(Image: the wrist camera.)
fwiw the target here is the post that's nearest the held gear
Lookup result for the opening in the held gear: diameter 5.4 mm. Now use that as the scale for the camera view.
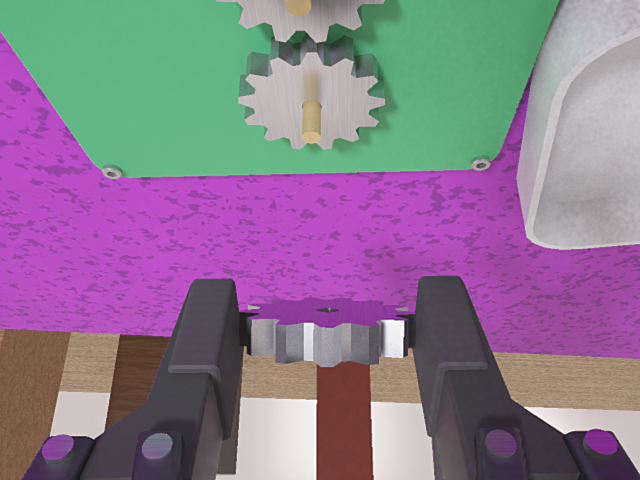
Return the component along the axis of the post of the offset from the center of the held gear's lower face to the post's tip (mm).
47.9

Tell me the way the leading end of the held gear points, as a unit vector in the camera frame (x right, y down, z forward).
[0.01, -1.00, -0.06]

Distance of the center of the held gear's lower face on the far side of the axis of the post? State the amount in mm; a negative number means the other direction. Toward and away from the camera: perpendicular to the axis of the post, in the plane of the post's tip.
+0.2

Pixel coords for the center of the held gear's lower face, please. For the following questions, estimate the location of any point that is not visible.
(327, 310)

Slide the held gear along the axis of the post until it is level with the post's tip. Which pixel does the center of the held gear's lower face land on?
(327, 138)

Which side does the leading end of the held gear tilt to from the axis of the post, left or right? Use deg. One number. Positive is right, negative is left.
0

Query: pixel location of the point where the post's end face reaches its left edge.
(301, 137)

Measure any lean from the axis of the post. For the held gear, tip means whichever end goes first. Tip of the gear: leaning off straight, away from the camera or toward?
Toward

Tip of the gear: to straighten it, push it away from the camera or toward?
Away

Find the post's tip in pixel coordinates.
(311, 137)

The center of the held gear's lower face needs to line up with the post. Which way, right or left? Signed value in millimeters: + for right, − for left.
-4.1
